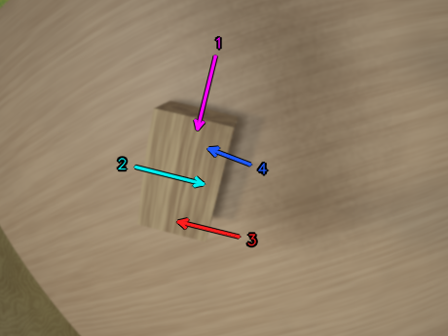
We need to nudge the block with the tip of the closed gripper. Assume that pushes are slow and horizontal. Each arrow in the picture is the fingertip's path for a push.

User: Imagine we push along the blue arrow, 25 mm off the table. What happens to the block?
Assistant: It slides, and turns counterclockwise by about 20° (seen from above).
